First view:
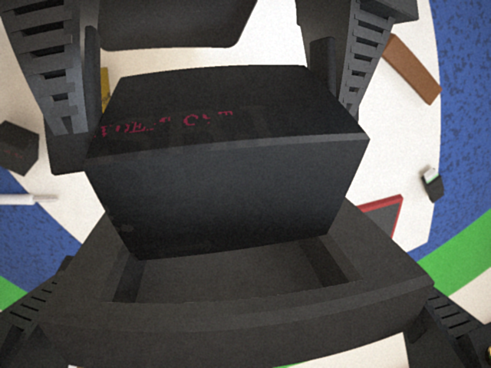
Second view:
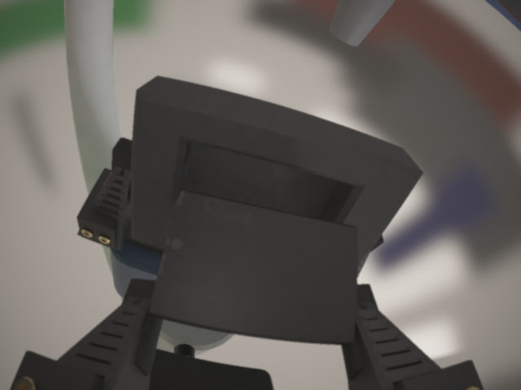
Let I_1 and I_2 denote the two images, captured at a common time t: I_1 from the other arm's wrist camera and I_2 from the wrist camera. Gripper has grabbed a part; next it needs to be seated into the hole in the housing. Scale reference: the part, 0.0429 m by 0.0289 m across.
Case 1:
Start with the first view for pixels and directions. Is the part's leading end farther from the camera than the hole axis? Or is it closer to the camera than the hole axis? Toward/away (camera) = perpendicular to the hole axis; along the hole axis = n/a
Farther
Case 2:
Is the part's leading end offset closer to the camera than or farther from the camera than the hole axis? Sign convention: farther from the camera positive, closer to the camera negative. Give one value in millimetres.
3.7
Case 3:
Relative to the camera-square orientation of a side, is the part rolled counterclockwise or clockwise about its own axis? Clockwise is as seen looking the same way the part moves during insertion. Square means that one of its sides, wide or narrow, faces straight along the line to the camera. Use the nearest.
Counterclockwise
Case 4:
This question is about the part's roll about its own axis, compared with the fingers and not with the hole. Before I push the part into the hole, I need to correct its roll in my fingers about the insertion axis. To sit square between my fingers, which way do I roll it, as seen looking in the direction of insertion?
Counterclockwise
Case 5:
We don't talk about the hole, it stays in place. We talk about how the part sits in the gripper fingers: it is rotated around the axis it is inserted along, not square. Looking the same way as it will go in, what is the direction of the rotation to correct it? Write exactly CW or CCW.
CCW
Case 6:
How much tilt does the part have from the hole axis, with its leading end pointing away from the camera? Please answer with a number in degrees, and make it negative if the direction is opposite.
26
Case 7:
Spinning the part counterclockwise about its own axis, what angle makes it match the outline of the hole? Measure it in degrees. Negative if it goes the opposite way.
-4
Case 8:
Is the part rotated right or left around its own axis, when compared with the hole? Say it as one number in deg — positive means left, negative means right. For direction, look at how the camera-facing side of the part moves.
-4
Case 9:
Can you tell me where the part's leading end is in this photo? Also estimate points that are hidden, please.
[224, 200]
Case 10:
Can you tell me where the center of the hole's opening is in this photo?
[226, 241]
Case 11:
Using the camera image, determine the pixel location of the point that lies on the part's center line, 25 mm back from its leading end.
[222, 112]
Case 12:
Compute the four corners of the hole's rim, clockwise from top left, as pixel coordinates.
[142, 213], [299, 204], [351, 275], [109, 295]
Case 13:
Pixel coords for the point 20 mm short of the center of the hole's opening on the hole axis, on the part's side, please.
[223, 164]
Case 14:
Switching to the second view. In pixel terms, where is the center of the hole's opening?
[258, 216]
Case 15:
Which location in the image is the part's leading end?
[262, 229]
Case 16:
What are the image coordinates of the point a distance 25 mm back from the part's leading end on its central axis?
[248, 320]
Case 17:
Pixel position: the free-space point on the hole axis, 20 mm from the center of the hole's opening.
[257, 266]
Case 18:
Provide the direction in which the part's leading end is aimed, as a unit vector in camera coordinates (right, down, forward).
[0.15, -0.87, 0.48]
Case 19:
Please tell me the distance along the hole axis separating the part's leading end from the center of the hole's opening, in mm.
9.6 mm
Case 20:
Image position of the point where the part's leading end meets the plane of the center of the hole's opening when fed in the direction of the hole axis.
[262, 207]
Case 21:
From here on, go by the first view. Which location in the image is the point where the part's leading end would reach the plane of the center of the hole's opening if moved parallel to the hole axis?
[225, 233]
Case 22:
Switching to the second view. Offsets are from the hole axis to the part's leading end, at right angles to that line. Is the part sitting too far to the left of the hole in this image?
No
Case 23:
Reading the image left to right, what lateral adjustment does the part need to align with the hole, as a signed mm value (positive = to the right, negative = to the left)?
-1.2 mm
